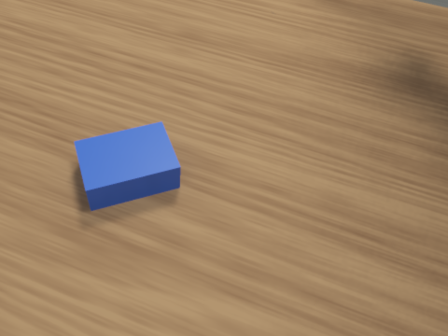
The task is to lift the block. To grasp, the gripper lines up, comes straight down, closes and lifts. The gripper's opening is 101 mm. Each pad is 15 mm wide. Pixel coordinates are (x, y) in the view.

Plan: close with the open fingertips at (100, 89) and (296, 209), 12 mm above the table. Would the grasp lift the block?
No.
